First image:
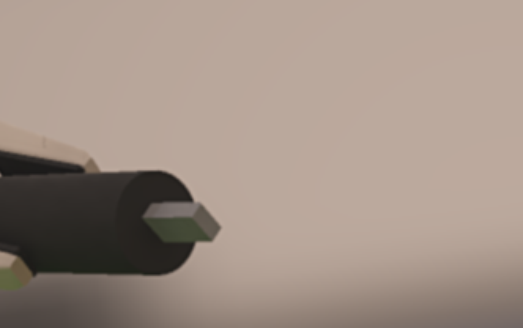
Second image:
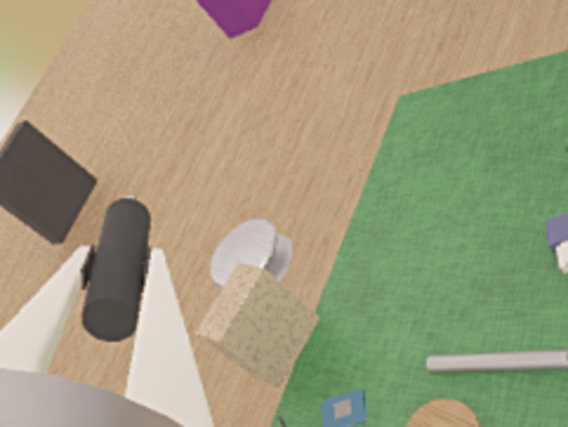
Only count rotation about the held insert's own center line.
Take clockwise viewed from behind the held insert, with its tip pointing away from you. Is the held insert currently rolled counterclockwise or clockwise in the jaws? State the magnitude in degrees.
0°

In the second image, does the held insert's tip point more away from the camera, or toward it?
away
